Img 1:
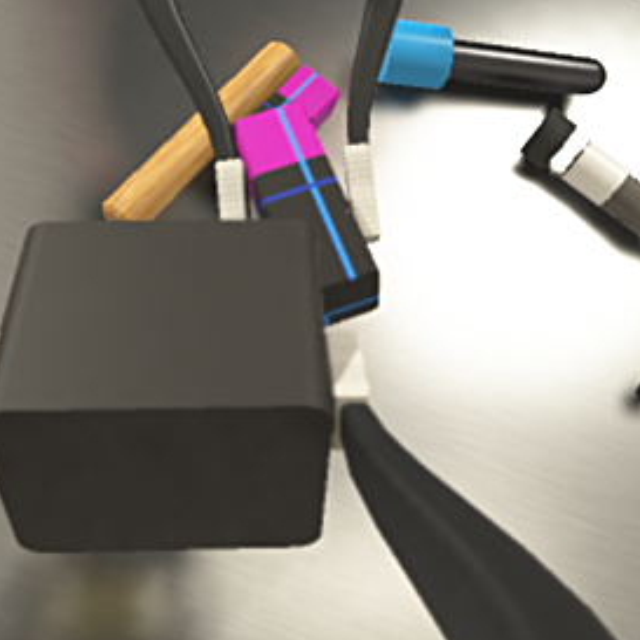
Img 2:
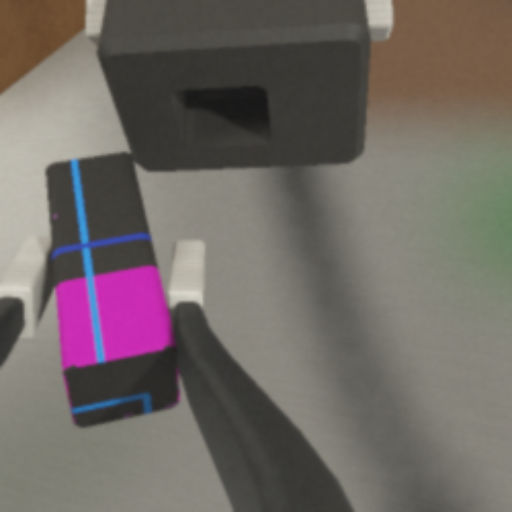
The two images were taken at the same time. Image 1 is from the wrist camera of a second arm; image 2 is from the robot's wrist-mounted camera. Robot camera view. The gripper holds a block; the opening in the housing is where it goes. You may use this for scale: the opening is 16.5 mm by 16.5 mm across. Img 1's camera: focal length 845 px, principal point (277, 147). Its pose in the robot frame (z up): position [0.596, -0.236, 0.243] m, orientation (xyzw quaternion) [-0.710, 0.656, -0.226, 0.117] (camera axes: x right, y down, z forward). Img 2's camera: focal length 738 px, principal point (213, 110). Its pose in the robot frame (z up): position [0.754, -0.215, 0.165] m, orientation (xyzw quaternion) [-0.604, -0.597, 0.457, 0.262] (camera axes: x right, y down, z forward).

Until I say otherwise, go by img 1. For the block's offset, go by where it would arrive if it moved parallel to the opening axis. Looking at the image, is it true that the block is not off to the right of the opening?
No
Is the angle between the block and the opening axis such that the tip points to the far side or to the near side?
far side
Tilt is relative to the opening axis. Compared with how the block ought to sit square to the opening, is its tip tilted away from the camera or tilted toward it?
Away from the camera
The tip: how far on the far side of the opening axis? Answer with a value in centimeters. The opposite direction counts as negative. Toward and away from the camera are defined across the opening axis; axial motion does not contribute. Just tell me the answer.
1.1
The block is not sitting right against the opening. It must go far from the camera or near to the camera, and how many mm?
Near to the camera, by 11 mm.
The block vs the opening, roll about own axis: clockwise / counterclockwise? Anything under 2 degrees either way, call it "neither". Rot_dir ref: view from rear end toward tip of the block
clockwise
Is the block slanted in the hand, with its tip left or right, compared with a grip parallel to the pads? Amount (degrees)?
right, 14.2 degrees
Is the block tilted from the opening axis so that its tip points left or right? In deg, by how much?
right, 16.3 degrees
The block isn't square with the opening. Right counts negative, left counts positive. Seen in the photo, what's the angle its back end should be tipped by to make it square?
-16.3°
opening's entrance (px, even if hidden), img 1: (197, 296)
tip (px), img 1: (340, 303)
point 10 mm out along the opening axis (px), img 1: (199, 252)
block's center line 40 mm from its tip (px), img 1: (273, 142)
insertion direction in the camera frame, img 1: [0.03, 0.64, -0.77]
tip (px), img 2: (92, 188)
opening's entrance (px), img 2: (222, 118)
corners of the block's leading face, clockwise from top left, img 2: (43, 162), (132, 149), (137, 211), (55, 225)
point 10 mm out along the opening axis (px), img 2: (221, 164)
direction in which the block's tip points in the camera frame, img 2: [-0.23, -0.59, 0.77]
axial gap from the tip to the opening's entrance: 0.7 cm
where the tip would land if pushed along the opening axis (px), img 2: (97, 159)
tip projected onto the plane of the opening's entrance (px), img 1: (343, 333)
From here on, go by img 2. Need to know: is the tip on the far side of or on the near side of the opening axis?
far side
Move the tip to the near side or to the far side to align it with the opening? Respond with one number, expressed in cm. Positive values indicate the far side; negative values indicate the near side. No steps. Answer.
-1.6
